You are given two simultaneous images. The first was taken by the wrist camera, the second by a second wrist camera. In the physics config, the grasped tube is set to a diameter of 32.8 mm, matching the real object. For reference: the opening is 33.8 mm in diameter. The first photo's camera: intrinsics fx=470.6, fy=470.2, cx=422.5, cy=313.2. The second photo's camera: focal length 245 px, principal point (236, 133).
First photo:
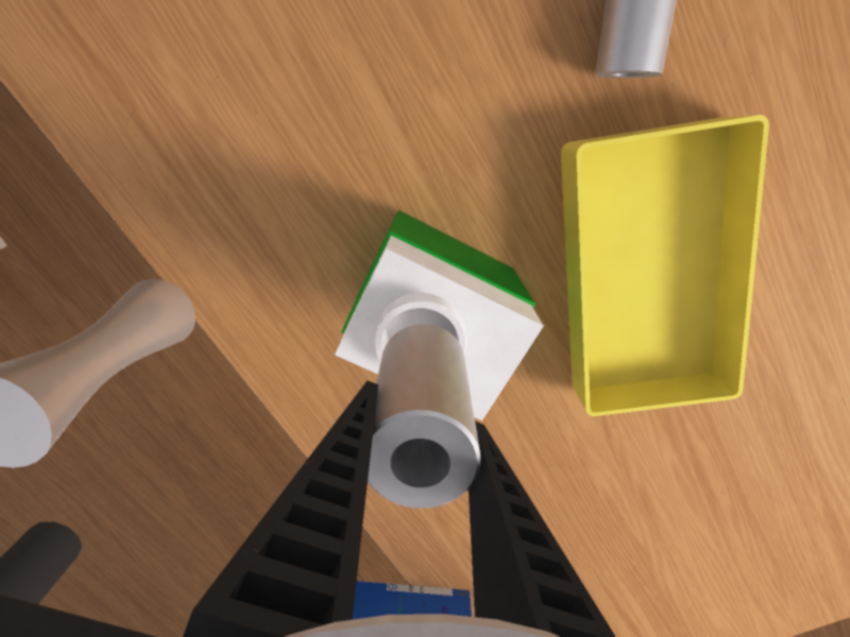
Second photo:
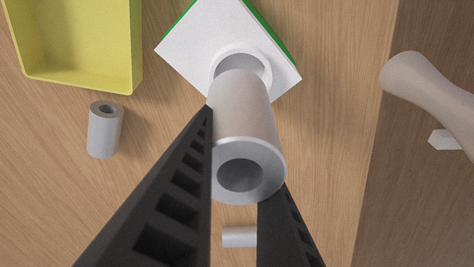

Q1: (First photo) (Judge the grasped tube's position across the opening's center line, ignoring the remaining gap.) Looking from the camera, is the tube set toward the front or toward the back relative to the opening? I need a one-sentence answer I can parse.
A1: It is set toward the front.
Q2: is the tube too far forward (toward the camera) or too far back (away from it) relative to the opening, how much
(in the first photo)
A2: too far forward, 1.9 mm
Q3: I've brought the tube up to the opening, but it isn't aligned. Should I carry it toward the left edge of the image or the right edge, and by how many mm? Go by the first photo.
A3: The left edge, 1.5 mm
